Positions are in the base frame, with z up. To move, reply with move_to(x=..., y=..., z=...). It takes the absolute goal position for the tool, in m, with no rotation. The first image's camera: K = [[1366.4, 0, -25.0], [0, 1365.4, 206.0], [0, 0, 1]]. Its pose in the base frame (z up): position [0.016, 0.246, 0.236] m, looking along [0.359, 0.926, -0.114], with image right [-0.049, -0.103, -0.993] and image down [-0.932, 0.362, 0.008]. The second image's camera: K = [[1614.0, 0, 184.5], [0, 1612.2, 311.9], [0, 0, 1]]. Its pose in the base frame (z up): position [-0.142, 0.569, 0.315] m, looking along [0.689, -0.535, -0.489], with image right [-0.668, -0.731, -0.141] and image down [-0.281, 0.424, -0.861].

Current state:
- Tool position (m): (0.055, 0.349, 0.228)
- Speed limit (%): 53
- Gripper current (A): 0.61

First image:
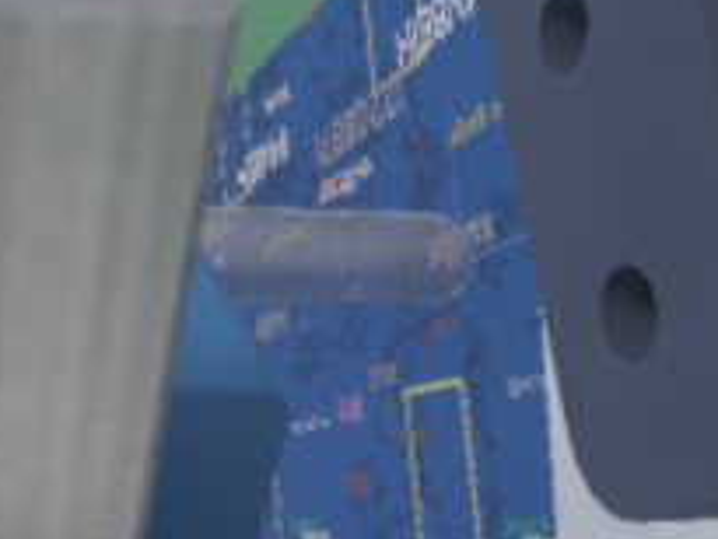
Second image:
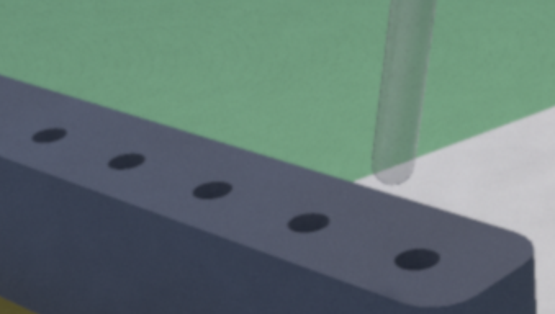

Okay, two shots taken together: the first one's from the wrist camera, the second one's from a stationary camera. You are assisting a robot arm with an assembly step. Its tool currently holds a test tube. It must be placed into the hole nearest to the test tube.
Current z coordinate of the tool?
0.228 m

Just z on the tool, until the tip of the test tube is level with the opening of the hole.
move_to(x=0.055, y=0.349, z=0.213)
